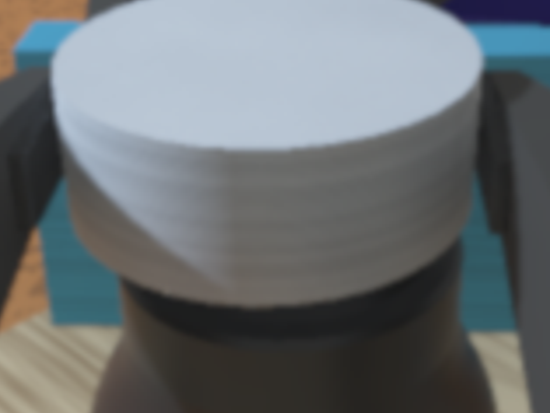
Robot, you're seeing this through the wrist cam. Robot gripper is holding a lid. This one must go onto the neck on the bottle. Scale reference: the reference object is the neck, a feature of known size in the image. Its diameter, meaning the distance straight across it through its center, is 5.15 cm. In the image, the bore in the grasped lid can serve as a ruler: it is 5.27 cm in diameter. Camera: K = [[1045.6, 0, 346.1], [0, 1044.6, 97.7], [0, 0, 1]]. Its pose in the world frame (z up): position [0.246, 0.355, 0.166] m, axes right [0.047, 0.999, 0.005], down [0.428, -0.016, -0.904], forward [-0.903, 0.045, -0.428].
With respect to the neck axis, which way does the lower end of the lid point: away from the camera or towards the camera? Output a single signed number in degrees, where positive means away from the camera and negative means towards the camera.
0.0
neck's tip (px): (291, 235)

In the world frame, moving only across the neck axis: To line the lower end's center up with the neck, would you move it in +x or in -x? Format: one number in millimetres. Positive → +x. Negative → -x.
-0.3
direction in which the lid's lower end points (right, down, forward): [0.00, 0.90, 0.43]

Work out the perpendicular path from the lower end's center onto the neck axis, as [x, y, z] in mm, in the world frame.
[-0.3, 2.4, 0.0]
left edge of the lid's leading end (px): (73, 193)

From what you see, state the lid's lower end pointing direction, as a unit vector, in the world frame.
[0.00, 0.00, -1.00]
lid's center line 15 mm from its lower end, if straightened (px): (271, 93)
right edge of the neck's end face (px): (454, 229)
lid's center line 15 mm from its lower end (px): (270, 93)
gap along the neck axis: 8.5 mm

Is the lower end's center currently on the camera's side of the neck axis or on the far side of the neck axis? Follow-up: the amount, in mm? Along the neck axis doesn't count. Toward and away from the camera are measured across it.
0.3 mm to the camera's side
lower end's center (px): (273, 186)
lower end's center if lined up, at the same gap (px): (290, 185)
